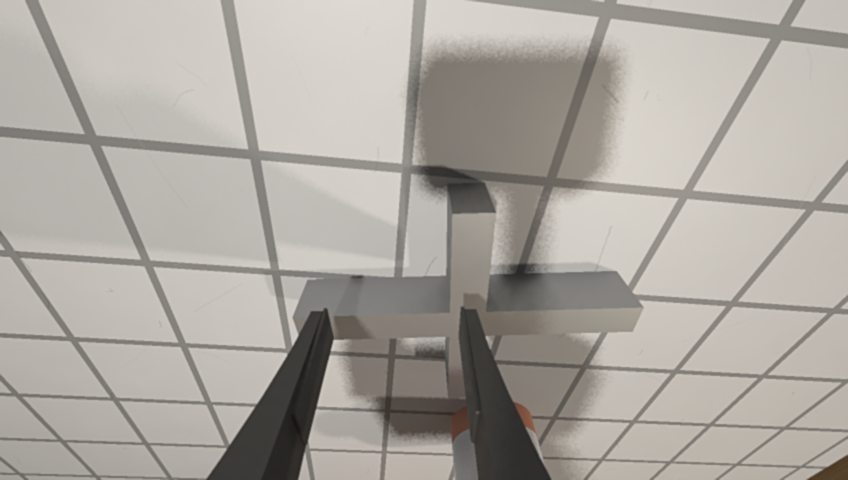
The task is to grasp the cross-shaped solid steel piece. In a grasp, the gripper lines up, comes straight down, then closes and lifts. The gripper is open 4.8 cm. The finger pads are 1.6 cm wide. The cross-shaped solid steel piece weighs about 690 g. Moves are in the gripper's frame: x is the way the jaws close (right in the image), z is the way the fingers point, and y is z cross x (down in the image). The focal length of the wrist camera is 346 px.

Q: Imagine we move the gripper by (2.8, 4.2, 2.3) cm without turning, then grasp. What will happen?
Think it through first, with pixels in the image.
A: Open fingertips: (410, 345) and (507, 344)
Their height above the table: 1.4 cm
Way in: clear.
The fingers overlap it by 1.0 cm from their tips.
Width at the pads: 1.4 cm
Once gripped, the pads press on it head-on.
Weight: about 690 g
Center of mass: (464, 304), 2.6 cm horizontally from the middle of where it's gripped
The pads can hold that.
Answer: It's held firmly, and lifts cleanly.

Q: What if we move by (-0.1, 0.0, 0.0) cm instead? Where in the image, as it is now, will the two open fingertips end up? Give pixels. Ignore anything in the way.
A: (327, 323) and (456, 321)
